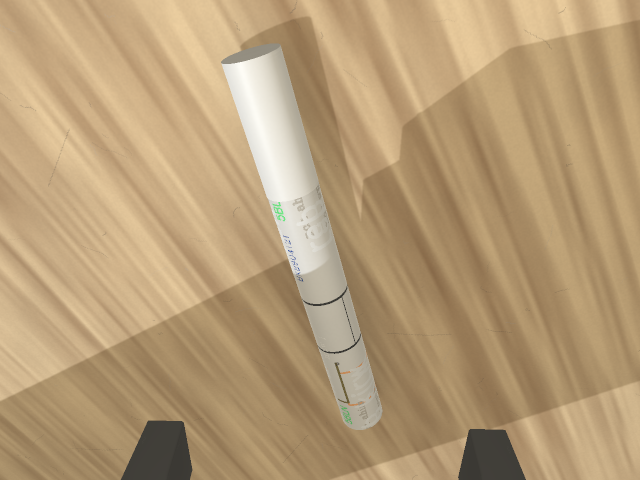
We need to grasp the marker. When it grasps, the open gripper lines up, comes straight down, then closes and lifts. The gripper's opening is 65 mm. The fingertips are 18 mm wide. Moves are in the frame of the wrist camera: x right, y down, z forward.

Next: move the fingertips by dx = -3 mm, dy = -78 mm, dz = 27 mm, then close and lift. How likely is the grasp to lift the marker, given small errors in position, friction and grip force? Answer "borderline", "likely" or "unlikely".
likely

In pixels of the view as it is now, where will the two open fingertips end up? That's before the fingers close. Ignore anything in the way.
(201, 140) and (428, 144)

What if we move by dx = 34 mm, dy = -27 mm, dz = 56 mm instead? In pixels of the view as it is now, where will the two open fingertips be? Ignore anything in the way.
(327, 303) and (519, 308)

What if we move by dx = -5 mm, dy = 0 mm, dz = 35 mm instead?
(199, 403) and (415, 408)

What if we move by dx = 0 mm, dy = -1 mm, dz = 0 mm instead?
(188, 442) and (463, 449)
